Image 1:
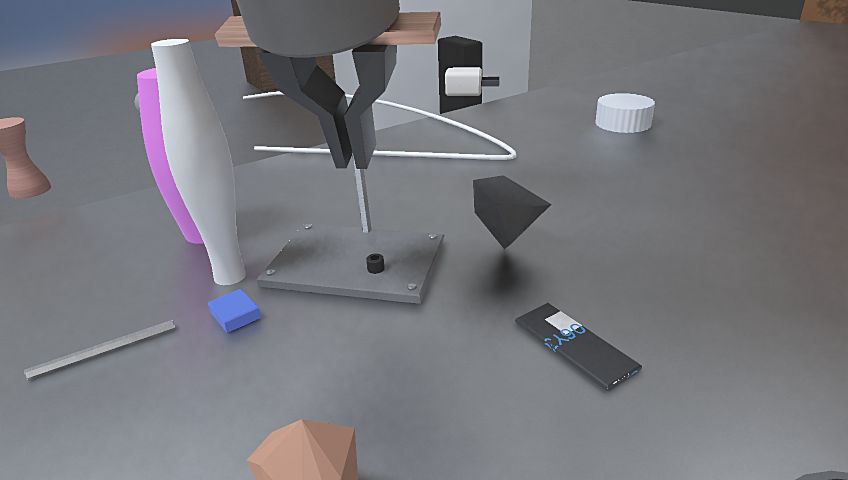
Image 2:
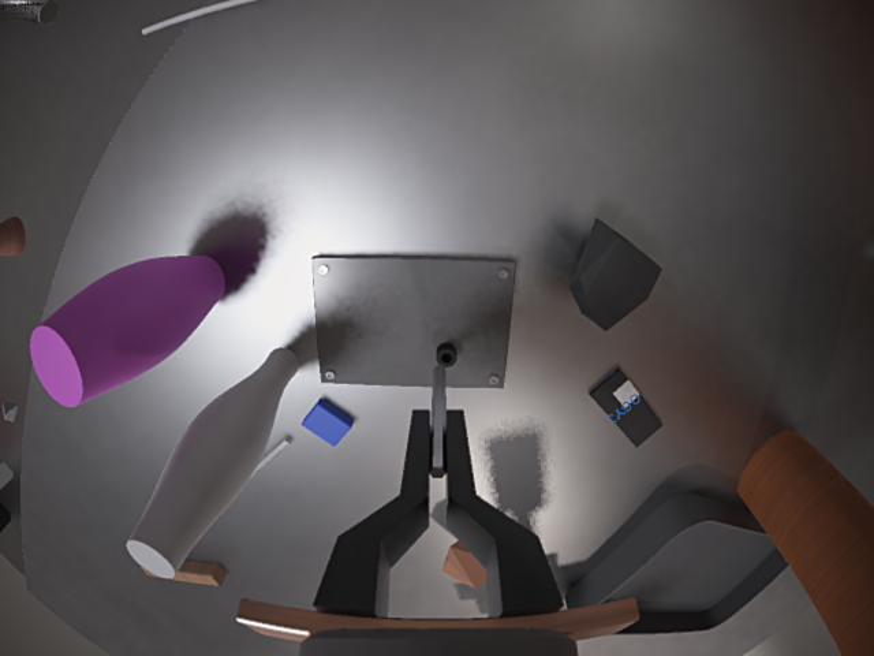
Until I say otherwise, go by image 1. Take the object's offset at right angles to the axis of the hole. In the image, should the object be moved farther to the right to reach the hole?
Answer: Yes

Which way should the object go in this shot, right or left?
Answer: It should go right.

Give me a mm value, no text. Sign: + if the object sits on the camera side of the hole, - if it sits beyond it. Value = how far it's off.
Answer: -2.9

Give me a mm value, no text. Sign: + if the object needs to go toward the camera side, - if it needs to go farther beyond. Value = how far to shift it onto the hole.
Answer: 2.9

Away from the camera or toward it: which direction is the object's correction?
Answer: Toward the camera.
